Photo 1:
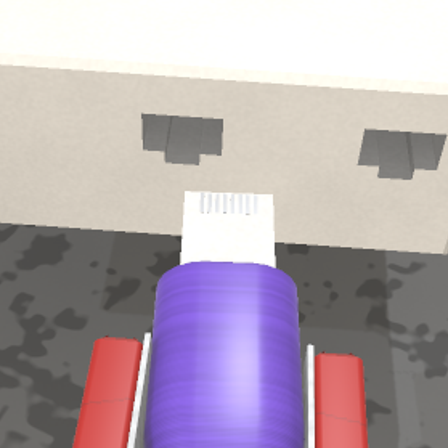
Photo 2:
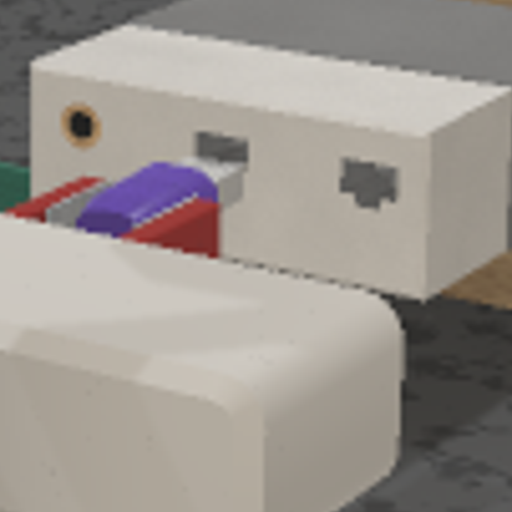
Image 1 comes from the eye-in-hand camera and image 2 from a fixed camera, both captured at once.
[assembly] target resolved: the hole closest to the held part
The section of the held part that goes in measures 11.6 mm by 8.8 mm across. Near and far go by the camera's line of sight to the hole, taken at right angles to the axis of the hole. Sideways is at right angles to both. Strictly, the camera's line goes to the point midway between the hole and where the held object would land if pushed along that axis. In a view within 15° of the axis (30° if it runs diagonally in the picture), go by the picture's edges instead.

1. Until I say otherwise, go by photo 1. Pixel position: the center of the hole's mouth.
[182, 134]

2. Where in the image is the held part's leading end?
[228, 209]

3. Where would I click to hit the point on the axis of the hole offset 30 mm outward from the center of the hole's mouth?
[159, 288]

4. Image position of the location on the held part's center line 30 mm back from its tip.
[224, 401]

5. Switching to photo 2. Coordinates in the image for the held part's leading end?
[216, 176]

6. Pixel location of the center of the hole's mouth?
[220, 152]

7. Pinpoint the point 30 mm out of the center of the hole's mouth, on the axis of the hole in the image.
[141, 189]

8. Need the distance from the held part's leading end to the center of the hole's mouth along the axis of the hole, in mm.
15.1 mm

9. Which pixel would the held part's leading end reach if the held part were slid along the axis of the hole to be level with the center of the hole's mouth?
[254, 158]

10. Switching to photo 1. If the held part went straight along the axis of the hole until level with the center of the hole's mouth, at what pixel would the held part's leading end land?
[233, 138]

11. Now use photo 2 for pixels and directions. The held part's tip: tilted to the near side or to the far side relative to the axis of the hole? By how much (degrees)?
far side, 1°

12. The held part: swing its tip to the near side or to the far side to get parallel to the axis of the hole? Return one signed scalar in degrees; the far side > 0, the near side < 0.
-1

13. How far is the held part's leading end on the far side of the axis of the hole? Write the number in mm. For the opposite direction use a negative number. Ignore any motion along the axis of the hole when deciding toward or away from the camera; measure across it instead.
-6.5

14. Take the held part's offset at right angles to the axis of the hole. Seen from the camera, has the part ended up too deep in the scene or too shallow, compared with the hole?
Too shallow

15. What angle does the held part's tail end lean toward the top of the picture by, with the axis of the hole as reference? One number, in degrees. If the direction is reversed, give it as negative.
-3

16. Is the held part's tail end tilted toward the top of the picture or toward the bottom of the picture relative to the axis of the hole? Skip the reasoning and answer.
down

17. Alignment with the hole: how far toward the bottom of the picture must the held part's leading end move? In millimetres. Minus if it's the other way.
-3.9

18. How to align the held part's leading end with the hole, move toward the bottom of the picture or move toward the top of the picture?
up
